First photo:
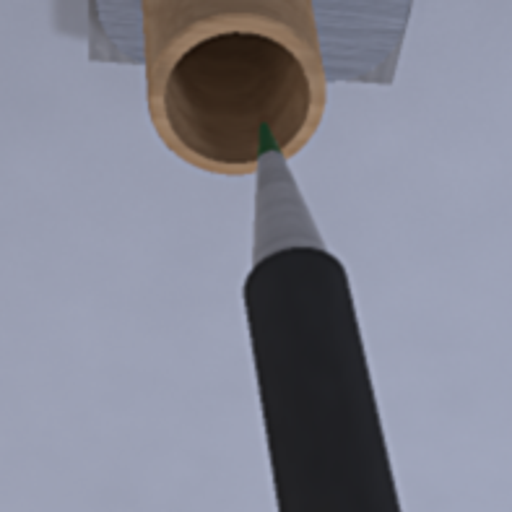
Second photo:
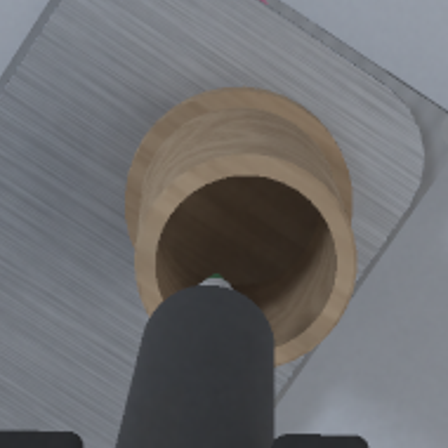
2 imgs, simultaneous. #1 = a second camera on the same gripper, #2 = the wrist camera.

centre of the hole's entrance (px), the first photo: (237, 101)
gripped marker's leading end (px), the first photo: (264, 126)
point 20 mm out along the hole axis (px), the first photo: (249, 203)
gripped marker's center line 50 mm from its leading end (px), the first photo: (321, 419)
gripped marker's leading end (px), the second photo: (216, 279)
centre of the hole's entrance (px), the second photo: (245, 264)
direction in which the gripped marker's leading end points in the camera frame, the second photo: [0.06, -0.27, 0.96]
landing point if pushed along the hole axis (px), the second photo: (216, 264)
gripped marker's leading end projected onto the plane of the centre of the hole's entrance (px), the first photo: (259, 91)

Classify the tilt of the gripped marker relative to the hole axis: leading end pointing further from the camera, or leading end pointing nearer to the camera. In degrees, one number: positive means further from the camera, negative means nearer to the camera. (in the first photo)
1

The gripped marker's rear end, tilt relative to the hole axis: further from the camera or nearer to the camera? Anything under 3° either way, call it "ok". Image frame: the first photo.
ok

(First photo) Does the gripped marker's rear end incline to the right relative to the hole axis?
yes

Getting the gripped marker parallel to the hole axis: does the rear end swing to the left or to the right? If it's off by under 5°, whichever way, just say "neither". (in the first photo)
neither

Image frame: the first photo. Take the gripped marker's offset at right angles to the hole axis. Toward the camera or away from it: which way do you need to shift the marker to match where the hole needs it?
Away
